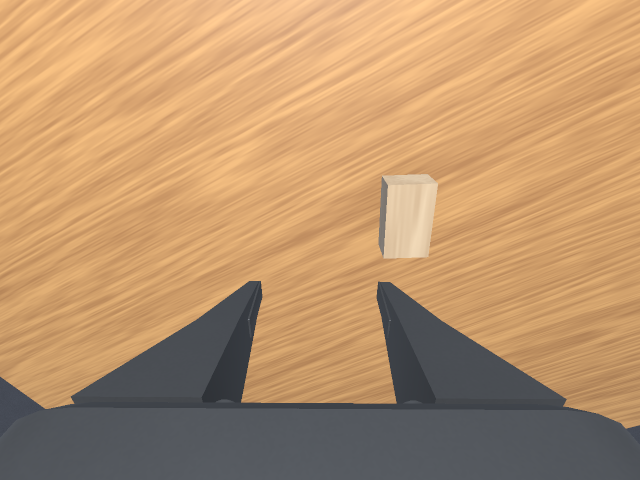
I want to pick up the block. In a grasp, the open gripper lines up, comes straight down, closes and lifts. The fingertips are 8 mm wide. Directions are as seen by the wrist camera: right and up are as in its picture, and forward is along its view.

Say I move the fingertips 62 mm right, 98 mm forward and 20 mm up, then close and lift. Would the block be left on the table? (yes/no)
no
